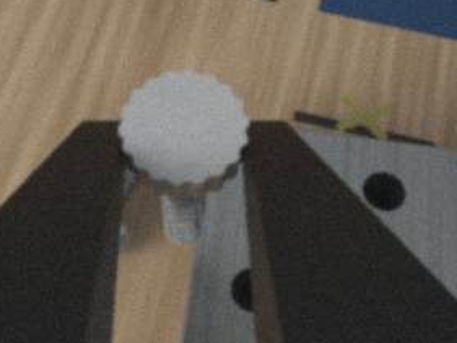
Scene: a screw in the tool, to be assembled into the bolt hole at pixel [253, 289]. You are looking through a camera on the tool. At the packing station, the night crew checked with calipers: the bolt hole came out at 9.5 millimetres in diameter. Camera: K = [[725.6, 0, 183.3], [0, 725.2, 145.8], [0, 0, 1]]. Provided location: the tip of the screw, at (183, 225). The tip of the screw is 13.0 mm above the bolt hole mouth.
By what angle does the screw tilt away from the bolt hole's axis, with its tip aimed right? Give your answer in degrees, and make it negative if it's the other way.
0

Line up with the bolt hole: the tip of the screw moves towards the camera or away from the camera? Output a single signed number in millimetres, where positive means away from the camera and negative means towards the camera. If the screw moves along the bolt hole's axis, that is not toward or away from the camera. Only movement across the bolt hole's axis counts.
-6.9

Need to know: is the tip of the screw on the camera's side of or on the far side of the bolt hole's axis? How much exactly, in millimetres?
6.9 mm to the far side
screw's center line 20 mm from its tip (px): (183, 185)
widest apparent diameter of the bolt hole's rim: 46 px
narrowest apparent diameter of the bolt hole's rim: 44 px
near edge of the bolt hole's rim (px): (250, 312)
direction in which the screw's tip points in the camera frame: [0.00, 0.45, 0.89]
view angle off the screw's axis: 21°
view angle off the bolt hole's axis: 16°
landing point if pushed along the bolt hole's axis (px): (183, 247)
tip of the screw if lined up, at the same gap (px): (259, 271)
